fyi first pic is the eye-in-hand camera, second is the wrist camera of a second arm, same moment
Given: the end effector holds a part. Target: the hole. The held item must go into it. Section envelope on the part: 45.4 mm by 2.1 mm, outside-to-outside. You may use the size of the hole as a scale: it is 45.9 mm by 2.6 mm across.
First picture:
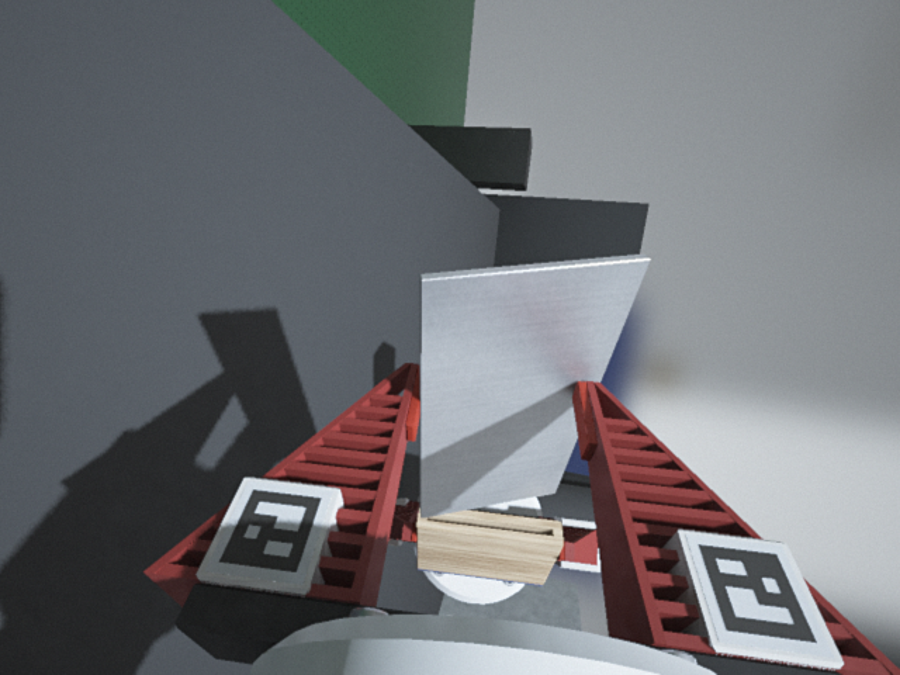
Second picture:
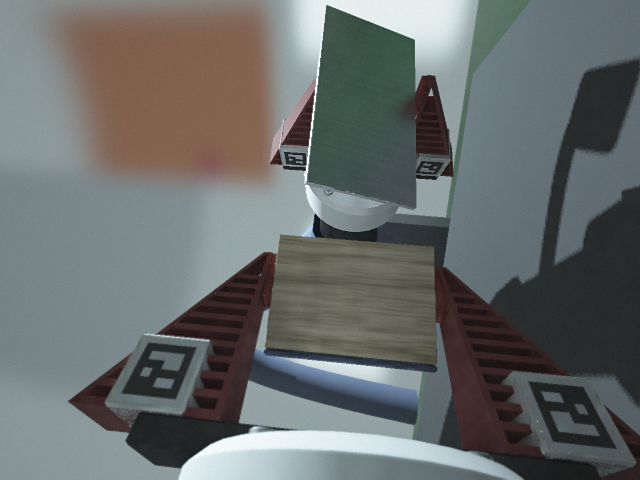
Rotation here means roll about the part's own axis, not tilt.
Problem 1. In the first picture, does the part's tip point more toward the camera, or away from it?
away

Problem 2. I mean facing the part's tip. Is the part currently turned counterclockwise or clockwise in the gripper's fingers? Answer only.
clockwise

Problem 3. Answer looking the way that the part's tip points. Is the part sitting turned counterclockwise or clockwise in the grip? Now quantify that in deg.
counterclockwise, 18°
